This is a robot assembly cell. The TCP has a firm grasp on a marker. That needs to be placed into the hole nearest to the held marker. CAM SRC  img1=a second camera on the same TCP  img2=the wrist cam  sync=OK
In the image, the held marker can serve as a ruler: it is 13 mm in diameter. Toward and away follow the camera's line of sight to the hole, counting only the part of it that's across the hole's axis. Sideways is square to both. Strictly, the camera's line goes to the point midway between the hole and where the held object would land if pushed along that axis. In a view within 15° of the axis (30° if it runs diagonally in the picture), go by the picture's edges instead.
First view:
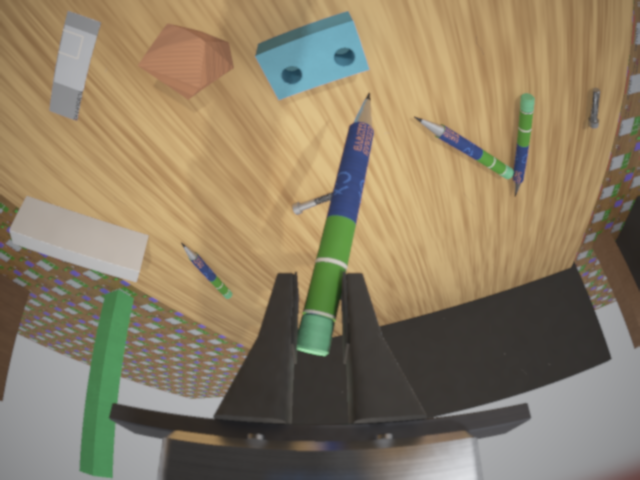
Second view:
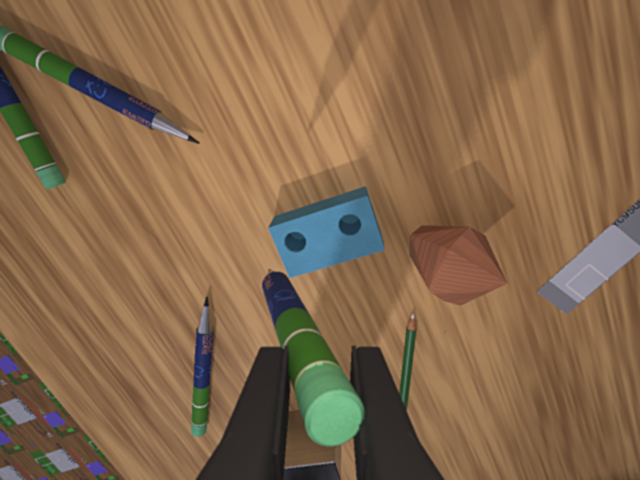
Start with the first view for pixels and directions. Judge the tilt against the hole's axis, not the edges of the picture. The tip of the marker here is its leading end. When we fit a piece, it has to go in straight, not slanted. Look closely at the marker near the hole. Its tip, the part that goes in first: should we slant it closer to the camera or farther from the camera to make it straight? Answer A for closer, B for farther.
B

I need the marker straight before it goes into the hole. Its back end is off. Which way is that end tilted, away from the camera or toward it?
Away from the camera.

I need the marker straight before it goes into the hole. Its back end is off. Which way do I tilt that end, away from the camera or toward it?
Toward the camera.

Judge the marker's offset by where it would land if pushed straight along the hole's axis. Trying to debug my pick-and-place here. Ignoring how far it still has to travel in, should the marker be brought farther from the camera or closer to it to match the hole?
Closer

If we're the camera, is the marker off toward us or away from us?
away from us

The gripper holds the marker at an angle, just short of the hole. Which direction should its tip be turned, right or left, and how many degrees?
Left, 20 degrees

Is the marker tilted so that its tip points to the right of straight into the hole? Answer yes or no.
yes

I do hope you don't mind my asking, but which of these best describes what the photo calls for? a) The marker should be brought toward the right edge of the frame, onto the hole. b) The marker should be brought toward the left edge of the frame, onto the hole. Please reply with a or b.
b
